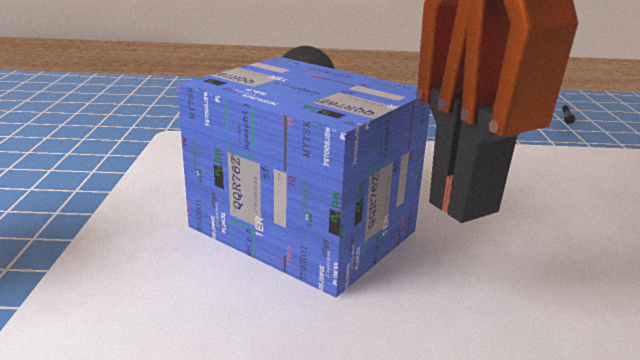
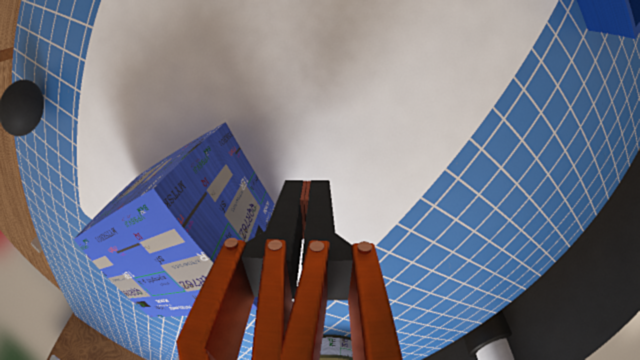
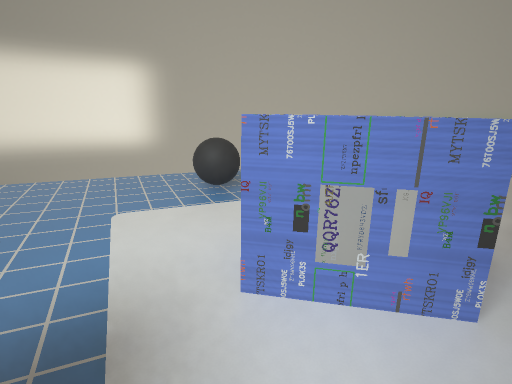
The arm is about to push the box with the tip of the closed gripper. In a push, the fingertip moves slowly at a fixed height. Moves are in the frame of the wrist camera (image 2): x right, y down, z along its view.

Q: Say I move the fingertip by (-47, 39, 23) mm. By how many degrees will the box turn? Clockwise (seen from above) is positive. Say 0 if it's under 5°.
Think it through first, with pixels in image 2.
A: The push goes from (307, 199) to (236, 256).
In image 2, it goes mostly left.
The center of mass is at (177, 228). Projected to the push's height, it's at (172, 236).
The push's line passes below the center of mass.
Pushing left, below the center of mass, turns it clockwise.
Answer: 25

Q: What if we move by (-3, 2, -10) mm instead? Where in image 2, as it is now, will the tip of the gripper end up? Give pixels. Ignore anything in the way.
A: (300, 206)

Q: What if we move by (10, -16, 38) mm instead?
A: (326, 170)
